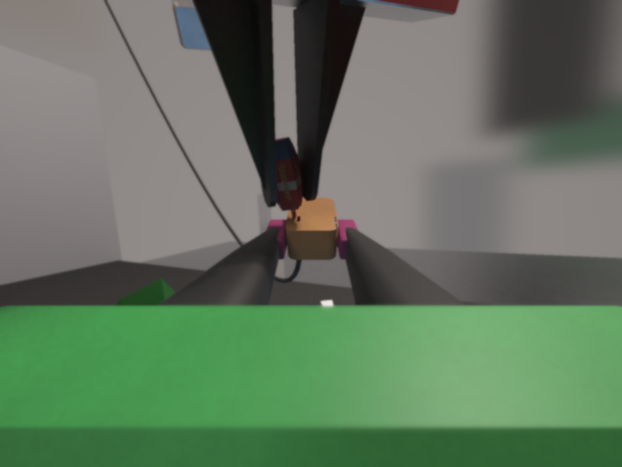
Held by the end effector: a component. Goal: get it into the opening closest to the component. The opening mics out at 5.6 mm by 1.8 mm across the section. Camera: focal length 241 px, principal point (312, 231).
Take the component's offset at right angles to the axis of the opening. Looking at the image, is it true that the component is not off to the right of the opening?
Yes
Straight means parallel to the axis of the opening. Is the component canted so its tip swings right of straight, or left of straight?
Right
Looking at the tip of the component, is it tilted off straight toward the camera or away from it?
Toward
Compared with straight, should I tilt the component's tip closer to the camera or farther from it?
Farther from the camera.
